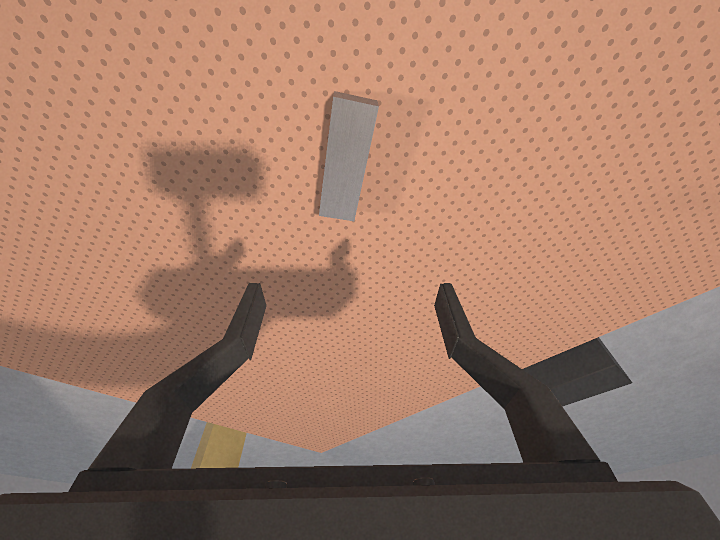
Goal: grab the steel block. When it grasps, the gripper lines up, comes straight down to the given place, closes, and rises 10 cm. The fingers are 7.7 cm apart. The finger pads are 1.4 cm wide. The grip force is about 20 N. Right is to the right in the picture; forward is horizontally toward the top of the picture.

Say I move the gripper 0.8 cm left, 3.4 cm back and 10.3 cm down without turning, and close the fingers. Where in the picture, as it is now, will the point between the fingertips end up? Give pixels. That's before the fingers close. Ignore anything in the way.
(342, 227)

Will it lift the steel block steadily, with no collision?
No
